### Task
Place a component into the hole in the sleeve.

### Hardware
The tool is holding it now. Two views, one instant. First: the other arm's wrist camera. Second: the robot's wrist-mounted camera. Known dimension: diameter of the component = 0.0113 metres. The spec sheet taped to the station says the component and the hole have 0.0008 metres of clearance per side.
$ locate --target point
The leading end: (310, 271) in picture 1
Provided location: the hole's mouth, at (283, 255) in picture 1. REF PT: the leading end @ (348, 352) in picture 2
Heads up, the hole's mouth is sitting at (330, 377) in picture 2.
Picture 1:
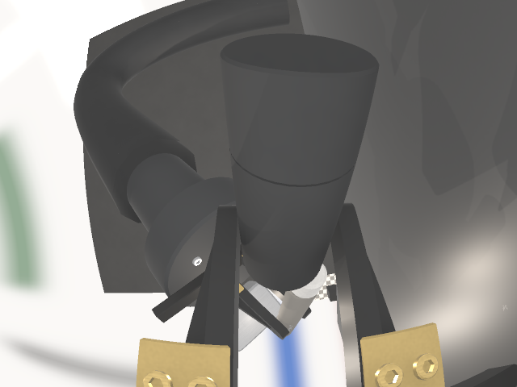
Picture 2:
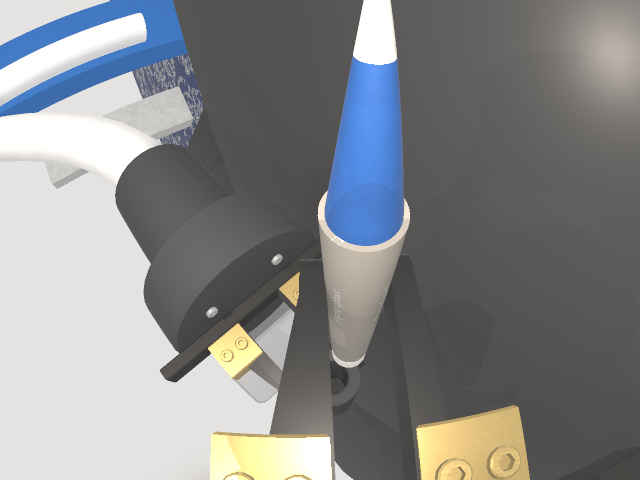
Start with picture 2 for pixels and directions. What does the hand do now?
Tilt the component's rear end 3° toward the top of the picture, pivoting on its leading end. Shift the component 6 mm to the left and 7 mm toward the bottom of the picture. Then push it straight in.

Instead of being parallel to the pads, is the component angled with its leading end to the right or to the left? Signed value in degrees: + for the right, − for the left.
+1
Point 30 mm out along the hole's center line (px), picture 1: (278, 294)
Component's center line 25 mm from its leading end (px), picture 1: (298, 297)
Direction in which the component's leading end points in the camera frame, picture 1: [0.02, -0.67, -0.74]
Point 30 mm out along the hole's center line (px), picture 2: (329, 358)
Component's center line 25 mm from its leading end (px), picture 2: (351, 333)
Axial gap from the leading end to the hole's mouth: 10 mm
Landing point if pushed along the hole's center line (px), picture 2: (347, 359)
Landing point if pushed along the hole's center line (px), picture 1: (315, 255)

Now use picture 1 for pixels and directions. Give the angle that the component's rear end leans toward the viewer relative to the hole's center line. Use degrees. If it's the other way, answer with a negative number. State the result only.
-1
